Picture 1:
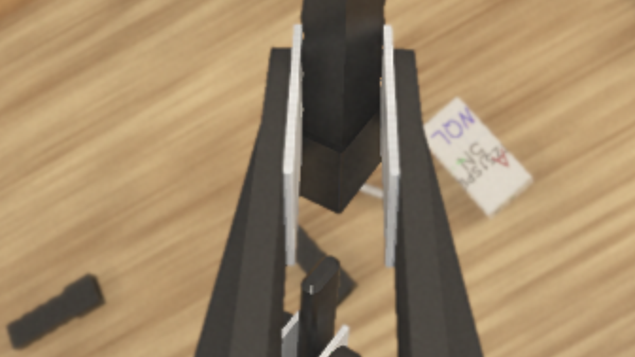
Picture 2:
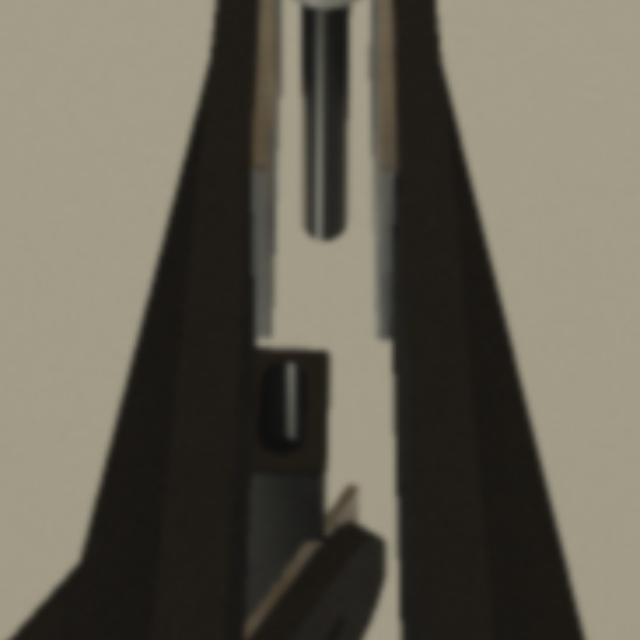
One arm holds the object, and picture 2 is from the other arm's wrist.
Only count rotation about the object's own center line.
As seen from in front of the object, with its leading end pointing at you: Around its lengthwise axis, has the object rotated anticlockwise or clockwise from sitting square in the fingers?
Anticlockwise
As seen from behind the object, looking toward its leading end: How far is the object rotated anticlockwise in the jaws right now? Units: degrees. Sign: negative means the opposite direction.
-30.3
